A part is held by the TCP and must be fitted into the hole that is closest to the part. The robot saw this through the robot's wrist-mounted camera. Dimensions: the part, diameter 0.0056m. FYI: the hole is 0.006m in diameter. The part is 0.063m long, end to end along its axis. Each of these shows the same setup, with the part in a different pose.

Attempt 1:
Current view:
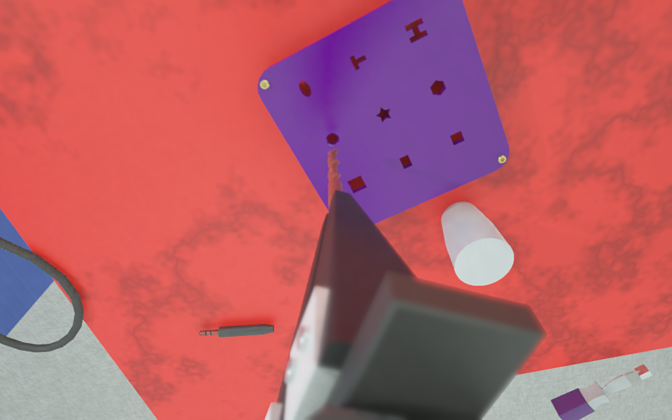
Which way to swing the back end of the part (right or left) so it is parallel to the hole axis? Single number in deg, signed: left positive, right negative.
0
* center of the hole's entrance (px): [332, 139]
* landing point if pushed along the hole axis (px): [332, 139]
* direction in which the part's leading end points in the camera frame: [-0.04, -0.49, 0.87]
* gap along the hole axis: 16.5 mm

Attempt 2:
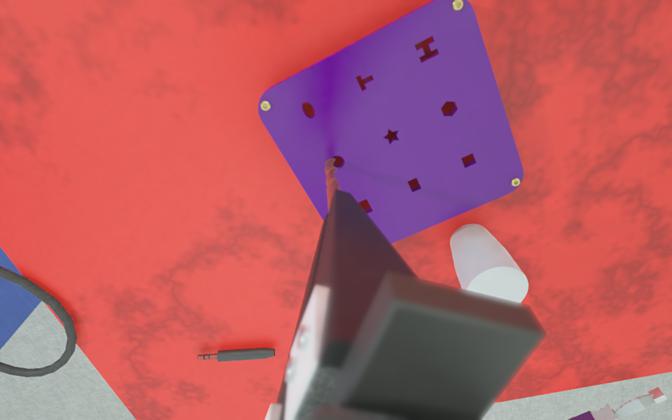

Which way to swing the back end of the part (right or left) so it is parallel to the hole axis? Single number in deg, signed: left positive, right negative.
+2
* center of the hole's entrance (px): [337, 162]
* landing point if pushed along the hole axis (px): [330, 160]
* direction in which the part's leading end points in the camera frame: [-0.06, -0.42, 0.91]
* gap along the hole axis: 0.3 mm
